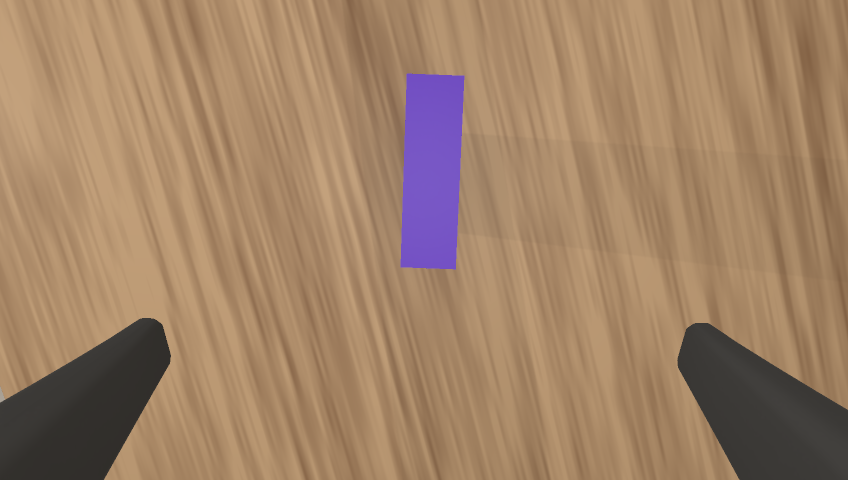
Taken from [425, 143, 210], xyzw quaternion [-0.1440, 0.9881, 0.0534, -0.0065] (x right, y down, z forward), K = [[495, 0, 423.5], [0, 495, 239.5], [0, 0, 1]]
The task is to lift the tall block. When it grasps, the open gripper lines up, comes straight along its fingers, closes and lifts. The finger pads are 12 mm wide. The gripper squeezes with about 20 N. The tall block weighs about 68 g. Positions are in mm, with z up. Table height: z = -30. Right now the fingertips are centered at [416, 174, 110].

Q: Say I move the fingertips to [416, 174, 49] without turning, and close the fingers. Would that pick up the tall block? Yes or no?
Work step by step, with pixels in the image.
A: Open fingertips: [261, 284] and [584, 287]
Their height above the table: 79 mm
Way in: clear.
Between the pads: nothing. They close 8 mm to the side of it.
Answer: No
